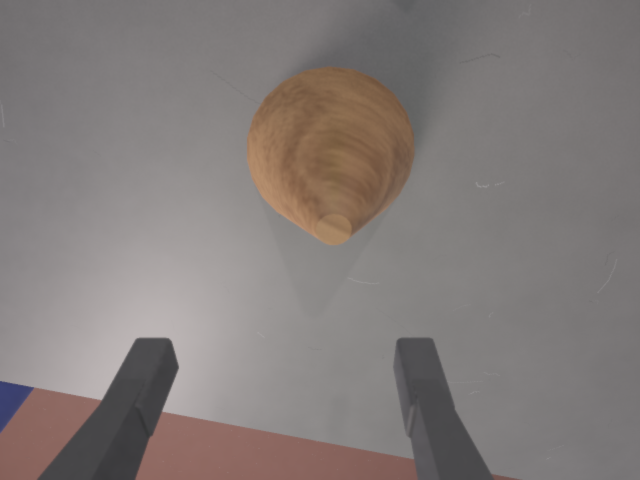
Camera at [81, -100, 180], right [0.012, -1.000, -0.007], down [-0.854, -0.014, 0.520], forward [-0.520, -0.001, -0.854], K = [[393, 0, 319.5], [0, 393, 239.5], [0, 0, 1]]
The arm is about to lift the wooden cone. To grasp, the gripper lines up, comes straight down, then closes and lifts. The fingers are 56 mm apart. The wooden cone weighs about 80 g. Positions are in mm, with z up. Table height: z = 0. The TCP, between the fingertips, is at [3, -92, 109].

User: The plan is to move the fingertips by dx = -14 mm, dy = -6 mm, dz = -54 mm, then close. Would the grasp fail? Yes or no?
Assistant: Yes

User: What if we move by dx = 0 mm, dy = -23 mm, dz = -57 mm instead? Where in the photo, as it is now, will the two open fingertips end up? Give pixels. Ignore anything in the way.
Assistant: [284, 239] and [432, 239]

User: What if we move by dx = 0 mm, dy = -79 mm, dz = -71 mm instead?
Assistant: [423, 224] and [560, 223]

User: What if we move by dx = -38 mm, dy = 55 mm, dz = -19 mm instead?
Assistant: [56, 385] and [216, 385]

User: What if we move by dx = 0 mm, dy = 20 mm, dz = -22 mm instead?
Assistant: [134, 296] and [317, 296]
